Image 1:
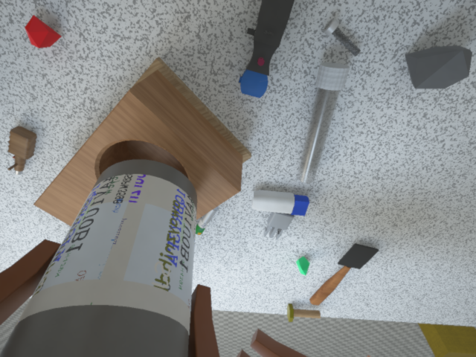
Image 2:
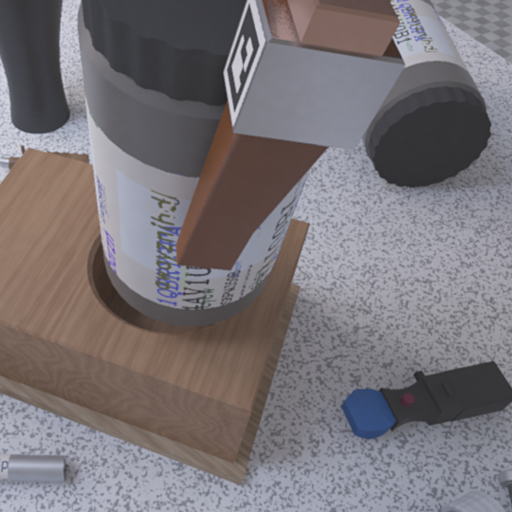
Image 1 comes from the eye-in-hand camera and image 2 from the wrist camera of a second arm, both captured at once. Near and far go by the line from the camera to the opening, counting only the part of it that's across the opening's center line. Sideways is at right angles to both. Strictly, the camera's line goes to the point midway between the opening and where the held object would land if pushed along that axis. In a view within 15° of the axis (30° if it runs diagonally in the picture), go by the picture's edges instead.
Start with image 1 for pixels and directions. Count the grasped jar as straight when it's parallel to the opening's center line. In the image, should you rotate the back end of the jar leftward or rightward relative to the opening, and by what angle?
Leftward, 8°

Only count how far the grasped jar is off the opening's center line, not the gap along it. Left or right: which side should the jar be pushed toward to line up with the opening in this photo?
left

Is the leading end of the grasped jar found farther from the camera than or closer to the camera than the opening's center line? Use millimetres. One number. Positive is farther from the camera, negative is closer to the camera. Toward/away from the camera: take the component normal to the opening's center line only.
-6.3
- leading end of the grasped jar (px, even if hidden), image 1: (149, 196)
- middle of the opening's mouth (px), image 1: (144, 182)
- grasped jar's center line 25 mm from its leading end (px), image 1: (140, 227)
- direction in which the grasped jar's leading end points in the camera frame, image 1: [-0.08, -0.64, 0.77]
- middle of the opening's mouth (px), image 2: (170, 264)
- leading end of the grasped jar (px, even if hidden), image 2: (187, 253)
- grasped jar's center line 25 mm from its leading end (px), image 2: (192, 213)
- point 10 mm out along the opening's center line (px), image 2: (171, 247)
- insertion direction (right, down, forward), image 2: [0.01, 0.59, 0.80]
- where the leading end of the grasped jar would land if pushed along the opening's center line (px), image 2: (184, 280)
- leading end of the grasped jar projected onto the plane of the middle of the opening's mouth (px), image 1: (157, 181)
